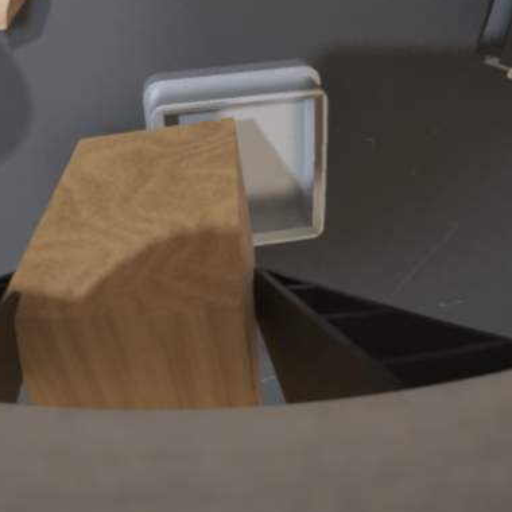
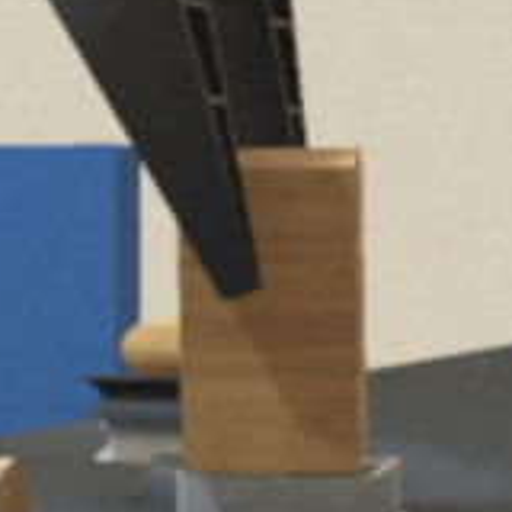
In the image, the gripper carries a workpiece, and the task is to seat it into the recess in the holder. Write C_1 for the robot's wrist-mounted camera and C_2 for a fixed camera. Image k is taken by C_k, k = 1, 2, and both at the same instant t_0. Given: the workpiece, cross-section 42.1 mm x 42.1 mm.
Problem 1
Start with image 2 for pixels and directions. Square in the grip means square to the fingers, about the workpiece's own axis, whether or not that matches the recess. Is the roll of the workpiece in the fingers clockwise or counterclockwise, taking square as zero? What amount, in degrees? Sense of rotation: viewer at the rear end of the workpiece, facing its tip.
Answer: counterclockwise, 13°
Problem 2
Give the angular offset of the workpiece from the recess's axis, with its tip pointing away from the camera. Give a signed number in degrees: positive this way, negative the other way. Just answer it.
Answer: +7
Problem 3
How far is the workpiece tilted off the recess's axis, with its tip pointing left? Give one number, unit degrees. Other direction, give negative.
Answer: -1
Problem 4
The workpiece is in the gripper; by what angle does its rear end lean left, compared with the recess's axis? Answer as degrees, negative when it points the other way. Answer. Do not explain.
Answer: +1
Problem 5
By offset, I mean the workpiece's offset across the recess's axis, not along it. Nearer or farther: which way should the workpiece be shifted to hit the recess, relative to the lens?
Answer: Farther
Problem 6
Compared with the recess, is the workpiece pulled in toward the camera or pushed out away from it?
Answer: Pulled in
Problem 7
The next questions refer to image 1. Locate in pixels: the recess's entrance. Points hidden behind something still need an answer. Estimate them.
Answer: [244, 177]
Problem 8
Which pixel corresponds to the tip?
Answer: [170, 195]
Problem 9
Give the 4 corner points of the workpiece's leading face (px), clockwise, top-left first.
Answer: [80, 138], [233, 116], [253, 245], [114, 261]
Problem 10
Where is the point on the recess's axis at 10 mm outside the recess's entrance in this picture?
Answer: [250, 195]
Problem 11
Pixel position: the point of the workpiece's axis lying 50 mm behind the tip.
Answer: [151, 315]
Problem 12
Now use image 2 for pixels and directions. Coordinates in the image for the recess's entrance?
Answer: [290, 464]
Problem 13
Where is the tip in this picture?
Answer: [277, 455]
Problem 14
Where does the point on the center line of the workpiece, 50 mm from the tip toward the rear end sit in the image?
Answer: [273, 252]
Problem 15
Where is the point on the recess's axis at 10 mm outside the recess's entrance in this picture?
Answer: [290, 424]
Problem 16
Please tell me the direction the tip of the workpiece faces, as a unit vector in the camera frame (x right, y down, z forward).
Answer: [0.03, 0.99, 0.13]
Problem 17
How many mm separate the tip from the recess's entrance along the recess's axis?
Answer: 4 mm
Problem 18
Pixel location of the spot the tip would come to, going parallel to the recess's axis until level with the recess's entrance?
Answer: [277, 472]
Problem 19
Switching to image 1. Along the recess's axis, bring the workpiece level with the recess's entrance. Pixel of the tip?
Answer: [169, 187]
